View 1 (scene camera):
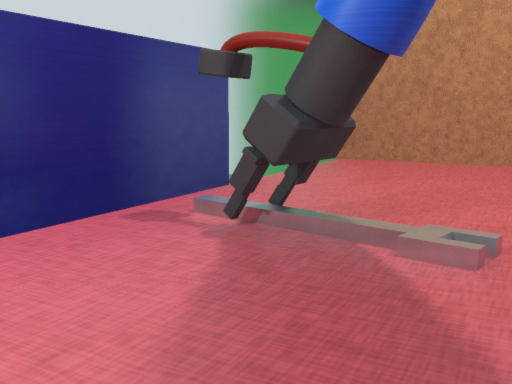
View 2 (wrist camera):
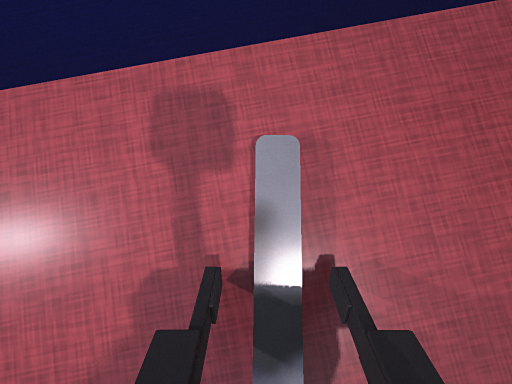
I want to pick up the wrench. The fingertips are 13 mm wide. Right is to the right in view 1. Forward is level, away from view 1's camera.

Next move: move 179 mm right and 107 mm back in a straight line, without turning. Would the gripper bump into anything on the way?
Yes
